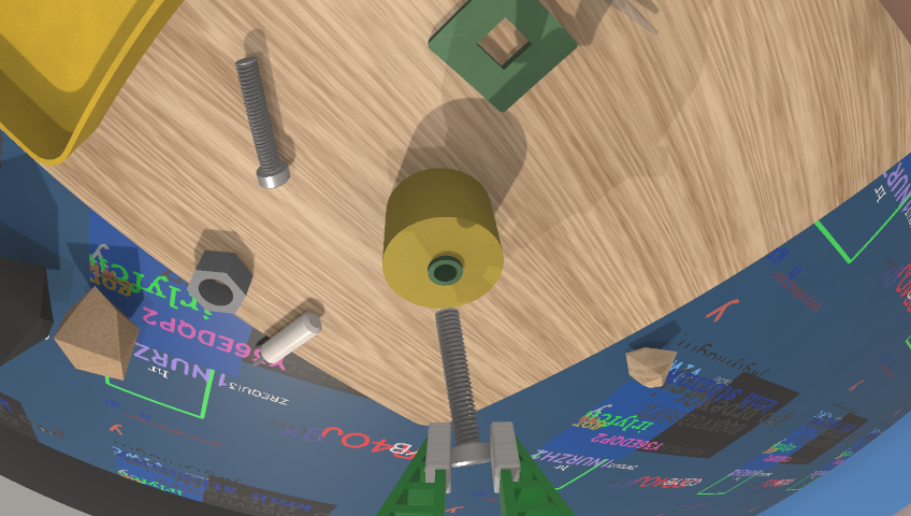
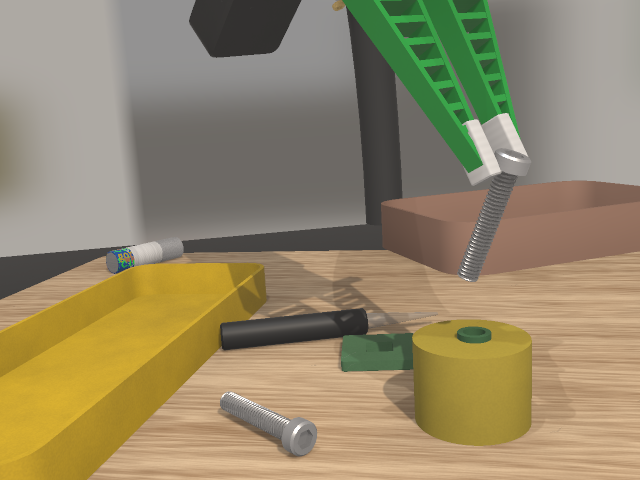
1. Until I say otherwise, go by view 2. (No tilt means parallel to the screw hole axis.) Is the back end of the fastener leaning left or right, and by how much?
Right, 20°
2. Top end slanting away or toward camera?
toward
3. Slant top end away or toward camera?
away
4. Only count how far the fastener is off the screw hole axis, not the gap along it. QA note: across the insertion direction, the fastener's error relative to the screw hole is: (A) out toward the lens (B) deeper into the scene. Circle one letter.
B
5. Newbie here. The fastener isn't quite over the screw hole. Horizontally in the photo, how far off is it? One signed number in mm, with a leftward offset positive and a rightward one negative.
+2.2 mm
